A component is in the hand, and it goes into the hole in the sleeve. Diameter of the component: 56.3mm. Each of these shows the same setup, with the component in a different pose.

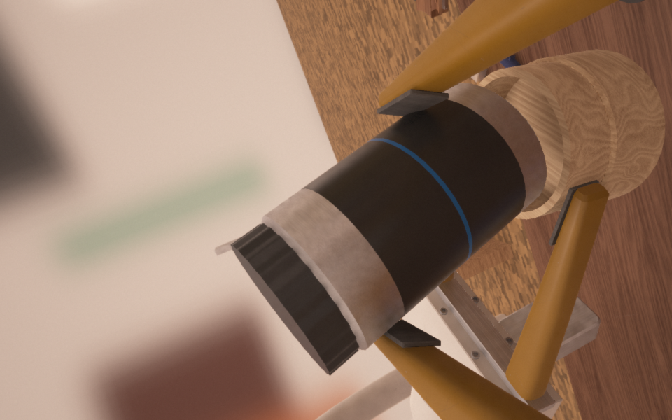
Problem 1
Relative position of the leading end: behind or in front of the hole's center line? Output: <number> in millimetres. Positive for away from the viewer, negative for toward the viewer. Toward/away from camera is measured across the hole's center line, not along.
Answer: -8.2
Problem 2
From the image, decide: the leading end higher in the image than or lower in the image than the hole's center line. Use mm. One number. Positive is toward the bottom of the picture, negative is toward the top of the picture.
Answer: -2.5
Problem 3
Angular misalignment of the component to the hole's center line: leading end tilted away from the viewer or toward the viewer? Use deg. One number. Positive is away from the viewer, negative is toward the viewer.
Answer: 2
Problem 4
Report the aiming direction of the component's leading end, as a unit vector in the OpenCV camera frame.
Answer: [0.77, -0.57, 0.29]

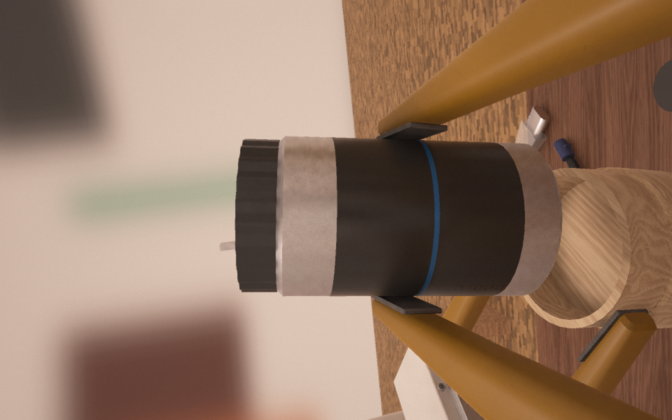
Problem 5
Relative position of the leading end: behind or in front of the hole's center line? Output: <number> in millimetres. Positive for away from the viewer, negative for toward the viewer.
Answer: -8.1
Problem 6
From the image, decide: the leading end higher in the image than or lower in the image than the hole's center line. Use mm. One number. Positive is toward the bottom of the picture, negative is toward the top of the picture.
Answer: -10.3
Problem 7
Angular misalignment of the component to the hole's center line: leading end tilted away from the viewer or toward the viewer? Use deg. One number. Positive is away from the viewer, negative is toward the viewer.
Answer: -10
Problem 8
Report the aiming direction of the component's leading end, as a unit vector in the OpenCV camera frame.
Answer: [1.00, 0.02, 0.10]

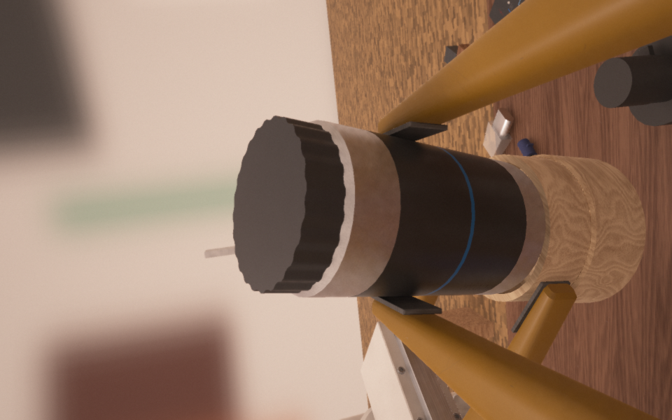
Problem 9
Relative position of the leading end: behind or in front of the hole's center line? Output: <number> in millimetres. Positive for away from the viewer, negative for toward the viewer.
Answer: -5.2
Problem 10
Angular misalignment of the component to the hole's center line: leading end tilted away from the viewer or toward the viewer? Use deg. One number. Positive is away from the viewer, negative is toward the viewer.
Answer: 15
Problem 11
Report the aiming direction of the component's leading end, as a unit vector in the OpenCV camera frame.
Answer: [0.84, 0.09, 0.53]

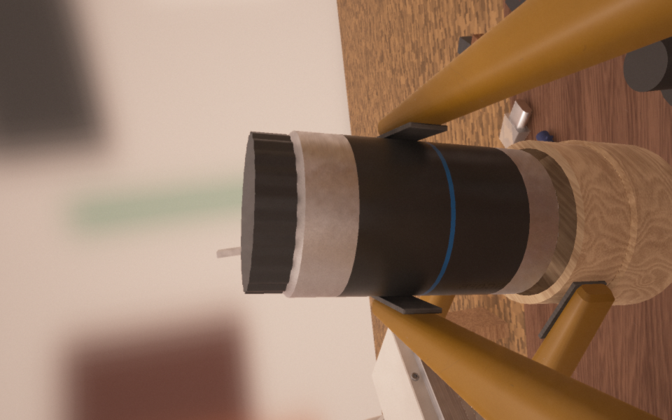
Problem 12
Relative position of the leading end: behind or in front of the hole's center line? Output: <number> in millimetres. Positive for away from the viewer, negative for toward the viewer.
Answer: 0.1
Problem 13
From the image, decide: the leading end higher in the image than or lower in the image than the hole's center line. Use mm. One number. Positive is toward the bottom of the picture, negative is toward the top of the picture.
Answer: 0.0
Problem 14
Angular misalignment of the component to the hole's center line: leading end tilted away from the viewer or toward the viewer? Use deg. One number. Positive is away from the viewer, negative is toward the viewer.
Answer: 0
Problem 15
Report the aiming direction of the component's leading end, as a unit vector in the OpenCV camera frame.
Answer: [0.96, 0.04, 0.27]
